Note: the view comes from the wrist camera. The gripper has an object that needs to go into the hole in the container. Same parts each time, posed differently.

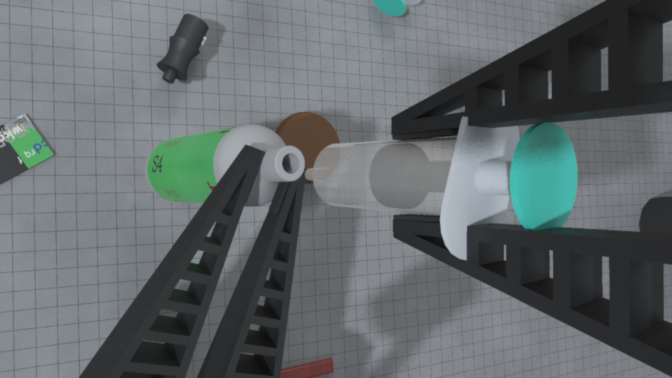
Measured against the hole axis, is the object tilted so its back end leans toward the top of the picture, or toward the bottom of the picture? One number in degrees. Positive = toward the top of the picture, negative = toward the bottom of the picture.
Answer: -2
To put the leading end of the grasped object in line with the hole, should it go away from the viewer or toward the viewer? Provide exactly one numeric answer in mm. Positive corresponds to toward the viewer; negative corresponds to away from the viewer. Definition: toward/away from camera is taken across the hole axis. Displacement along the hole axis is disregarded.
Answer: 0.0
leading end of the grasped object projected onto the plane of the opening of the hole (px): (291, 174)

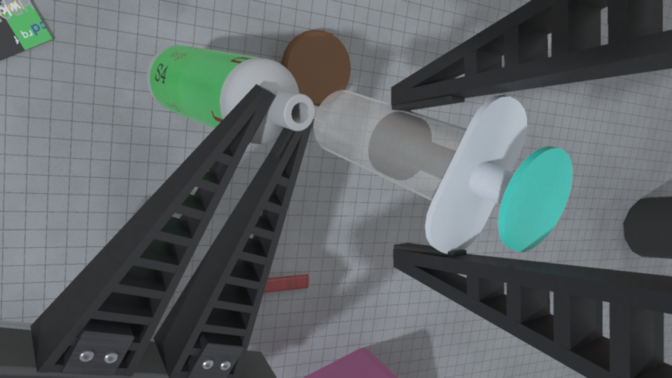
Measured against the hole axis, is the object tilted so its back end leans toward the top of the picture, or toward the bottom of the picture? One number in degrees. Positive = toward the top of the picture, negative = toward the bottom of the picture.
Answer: -4
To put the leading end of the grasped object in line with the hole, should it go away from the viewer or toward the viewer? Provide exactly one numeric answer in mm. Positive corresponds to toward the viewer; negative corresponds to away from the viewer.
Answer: -0.4
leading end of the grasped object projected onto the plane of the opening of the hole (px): (300, 107)

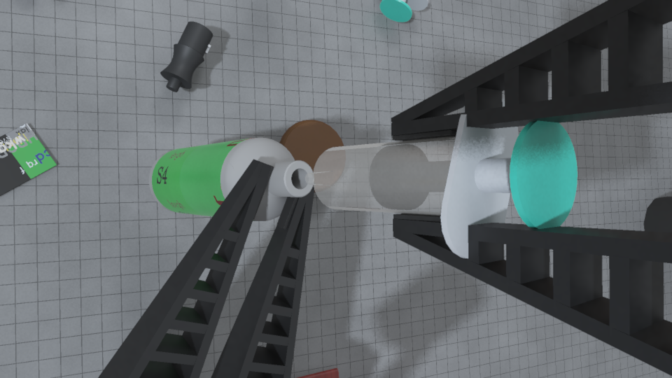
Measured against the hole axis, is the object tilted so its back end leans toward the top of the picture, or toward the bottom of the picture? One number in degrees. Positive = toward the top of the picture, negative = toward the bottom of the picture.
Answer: 0
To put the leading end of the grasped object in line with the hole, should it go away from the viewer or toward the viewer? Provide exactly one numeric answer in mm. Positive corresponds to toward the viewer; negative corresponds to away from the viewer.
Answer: 0.0
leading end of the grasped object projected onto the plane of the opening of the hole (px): (300, 178)

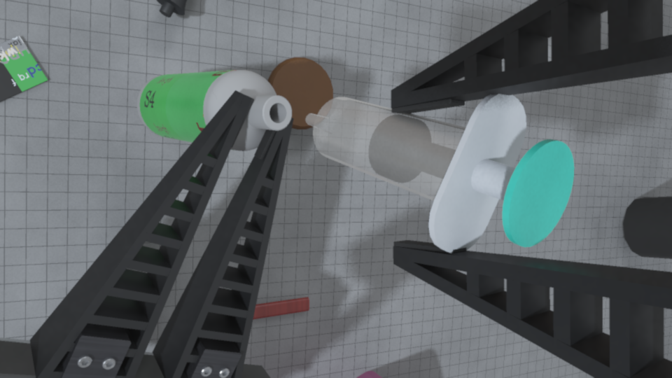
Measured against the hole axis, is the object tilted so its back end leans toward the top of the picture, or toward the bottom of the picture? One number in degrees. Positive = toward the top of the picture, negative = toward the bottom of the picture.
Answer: -8
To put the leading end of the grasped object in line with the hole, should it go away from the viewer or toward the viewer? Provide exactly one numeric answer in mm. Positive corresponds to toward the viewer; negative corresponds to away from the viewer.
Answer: -0.4
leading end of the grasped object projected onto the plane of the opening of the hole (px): (276, 116)

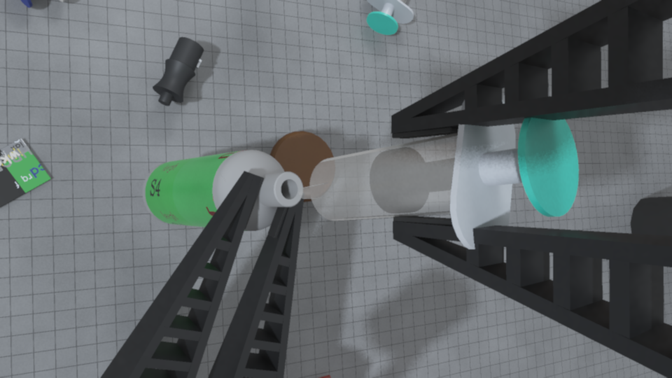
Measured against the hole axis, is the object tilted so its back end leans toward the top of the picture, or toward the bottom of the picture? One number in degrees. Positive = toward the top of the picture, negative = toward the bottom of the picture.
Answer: 4
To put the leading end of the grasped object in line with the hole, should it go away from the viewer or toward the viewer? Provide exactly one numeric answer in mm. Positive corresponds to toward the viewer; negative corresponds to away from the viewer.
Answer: -3.4
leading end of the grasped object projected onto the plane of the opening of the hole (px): (281, 193)
